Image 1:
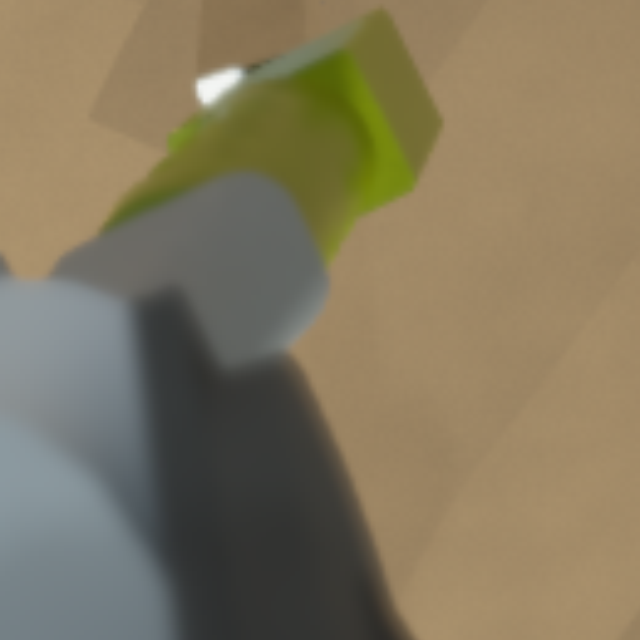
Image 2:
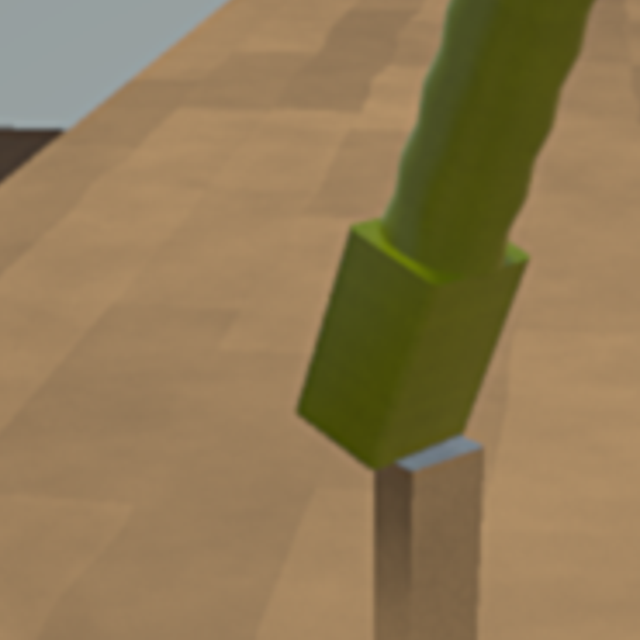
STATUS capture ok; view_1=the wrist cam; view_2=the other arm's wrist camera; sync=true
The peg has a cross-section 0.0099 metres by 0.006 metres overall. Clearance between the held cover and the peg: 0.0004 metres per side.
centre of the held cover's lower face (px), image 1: [335, 106]
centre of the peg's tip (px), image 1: [263, 96]
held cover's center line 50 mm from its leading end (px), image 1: [192, 280]
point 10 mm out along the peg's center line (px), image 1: [264, 150]
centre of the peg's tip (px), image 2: [429, 449]
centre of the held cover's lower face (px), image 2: [380, 424]
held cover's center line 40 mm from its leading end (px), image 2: [509, 42]
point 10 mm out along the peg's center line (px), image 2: [432, 357]
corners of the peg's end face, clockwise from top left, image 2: [374, 452], [445, 428], [484, 446], [413, 471]
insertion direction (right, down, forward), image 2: [-0.01, 0.88, 0.48]
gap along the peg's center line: 3.9 mm
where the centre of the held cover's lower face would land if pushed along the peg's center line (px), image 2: [379, 460]
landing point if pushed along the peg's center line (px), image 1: [333, 85]

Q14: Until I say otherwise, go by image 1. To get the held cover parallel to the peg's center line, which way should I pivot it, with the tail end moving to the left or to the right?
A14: right

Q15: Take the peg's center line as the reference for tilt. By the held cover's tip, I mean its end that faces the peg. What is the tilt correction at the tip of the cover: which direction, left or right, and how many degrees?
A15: Left, 11°

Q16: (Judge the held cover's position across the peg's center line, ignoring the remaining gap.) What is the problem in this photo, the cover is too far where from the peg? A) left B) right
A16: B

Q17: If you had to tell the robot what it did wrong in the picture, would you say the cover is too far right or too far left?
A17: I'd say it's too far right.

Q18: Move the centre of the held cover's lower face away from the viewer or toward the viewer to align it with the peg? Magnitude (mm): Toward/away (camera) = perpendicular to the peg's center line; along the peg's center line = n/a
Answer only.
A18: away, 0.6 mm

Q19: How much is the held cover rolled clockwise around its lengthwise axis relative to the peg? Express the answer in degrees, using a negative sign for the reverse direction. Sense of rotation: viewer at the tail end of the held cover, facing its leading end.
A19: -9

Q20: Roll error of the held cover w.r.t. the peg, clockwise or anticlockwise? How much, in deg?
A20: anticlockwise, 9 degrees

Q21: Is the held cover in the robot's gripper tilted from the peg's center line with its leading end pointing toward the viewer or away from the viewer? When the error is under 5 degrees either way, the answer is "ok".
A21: away

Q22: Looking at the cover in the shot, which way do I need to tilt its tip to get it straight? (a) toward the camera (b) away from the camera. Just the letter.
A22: a

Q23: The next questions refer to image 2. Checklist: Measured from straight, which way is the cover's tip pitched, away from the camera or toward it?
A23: The tip is pitched 9° away from the camera.

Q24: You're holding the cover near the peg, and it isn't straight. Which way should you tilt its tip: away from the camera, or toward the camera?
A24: toward
